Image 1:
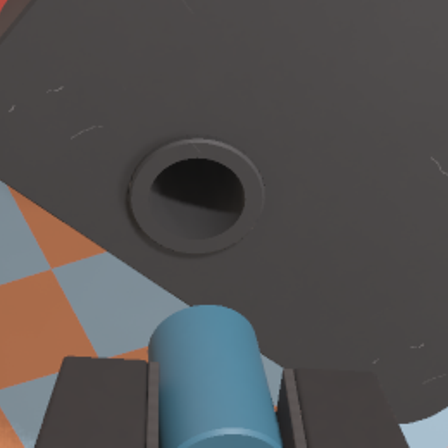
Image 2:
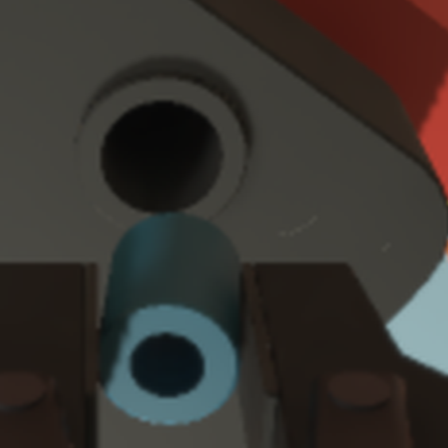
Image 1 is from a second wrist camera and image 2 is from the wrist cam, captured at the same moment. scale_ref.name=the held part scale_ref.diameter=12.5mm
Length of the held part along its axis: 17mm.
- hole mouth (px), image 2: (161, 158)
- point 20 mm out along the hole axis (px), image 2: (169, 237)
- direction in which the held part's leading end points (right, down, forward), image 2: [0.09, -0.51, 0.86]
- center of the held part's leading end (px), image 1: (202, 348)
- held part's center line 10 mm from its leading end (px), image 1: (214, 418)
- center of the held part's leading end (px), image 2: (175, 271)
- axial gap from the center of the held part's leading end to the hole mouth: 28.8 mm
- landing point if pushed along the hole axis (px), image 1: (195, 204)
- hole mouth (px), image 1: (196, 199)
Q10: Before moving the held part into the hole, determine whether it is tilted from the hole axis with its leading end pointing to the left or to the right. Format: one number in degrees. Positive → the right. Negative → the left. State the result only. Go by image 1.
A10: -5.2
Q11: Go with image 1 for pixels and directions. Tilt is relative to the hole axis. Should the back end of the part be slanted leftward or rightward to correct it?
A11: It should be slanted leftward.
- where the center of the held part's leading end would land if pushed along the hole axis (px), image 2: (163, 152)
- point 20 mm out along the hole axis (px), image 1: (201, 291)
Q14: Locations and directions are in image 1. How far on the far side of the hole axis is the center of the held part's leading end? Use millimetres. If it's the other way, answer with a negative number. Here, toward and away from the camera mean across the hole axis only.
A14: 0.7
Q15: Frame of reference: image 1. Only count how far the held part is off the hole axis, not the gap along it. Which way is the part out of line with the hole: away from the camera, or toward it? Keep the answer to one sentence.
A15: It is out of line away from the camera.
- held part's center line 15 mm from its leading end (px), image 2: (168, 352)
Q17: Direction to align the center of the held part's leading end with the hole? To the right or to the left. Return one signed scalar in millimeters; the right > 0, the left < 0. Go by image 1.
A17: 0.3
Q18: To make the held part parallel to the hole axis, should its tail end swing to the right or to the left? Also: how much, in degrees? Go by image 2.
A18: right, 5.2°
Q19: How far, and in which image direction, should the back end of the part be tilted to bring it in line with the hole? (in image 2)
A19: 5.2° to the right
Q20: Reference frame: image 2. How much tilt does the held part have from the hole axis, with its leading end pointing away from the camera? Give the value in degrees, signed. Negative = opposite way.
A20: 0.7
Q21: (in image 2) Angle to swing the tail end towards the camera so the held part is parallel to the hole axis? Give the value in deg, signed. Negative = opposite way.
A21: -0.7
